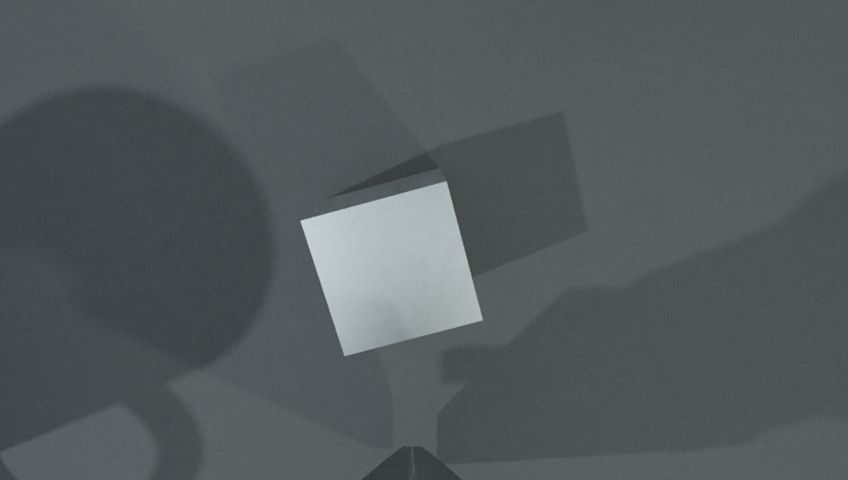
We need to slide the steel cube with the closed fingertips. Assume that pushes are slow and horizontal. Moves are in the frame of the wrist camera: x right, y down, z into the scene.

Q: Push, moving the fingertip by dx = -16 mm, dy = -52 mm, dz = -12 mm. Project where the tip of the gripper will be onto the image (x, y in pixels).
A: [354, 301]

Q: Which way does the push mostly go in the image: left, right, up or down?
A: up

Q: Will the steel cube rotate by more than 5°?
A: Yes

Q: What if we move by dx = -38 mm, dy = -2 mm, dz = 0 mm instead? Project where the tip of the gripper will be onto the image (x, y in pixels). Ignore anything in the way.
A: [284, 464]

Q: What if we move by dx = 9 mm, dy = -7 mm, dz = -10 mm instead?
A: [442, 460]
